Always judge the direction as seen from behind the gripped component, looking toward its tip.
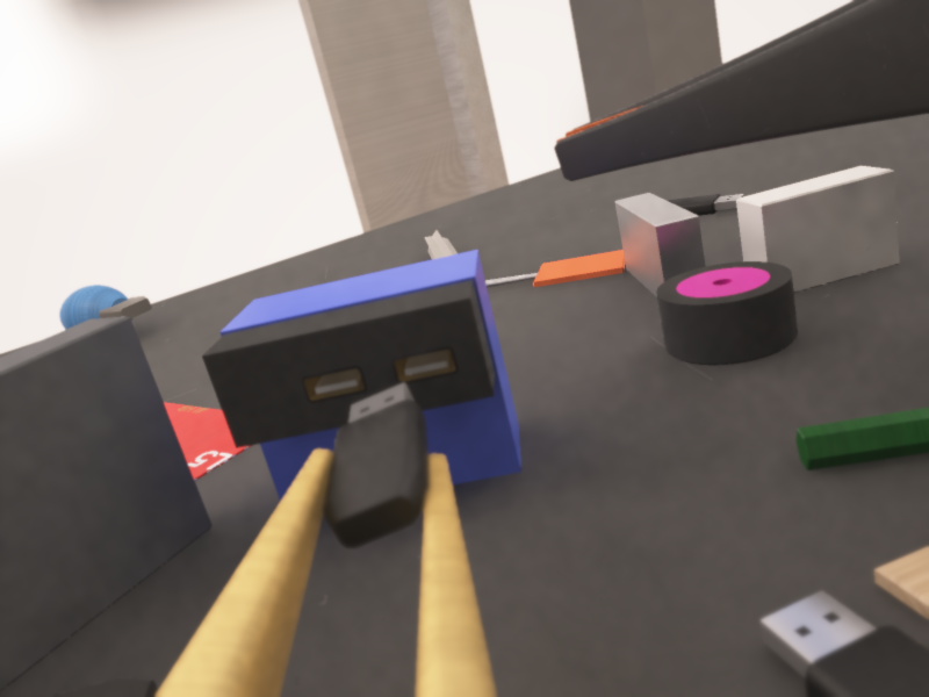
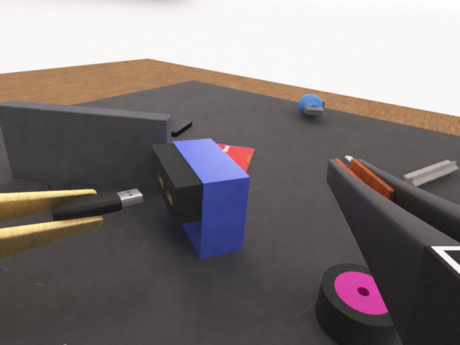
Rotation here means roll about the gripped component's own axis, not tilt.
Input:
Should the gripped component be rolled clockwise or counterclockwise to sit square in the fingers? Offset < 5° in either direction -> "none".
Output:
clockwise

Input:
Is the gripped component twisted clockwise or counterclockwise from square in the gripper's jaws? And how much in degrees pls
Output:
26° counterclockwise
